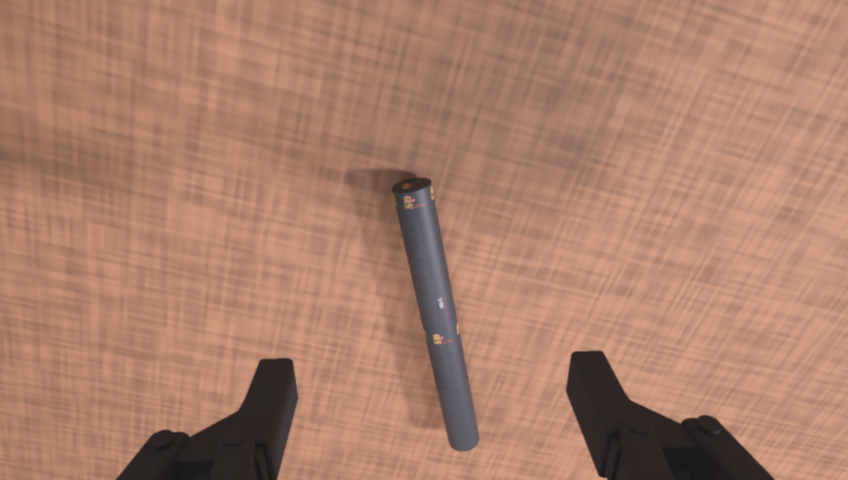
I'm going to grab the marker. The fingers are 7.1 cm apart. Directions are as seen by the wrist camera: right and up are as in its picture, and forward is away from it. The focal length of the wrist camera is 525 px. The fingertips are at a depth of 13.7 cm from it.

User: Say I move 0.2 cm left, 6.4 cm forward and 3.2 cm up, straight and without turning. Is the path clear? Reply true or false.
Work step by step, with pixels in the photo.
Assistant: Path of the gripper's tip: (432, 375) to (424, 249)
Height above the table: 9.6 cm to 2.4 cm
Nothing is in the way.
Answer: true

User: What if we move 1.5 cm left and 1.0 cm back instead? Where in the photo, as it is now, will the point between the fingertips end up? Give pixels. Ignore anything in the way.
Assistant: (369, 386)

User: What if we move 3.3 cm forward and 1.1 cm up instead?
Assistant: (431, 314)

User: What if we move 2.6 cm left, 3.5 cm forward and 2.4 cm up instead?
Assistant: (353, 273)

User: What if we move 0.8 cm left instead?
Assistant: (401, 375)
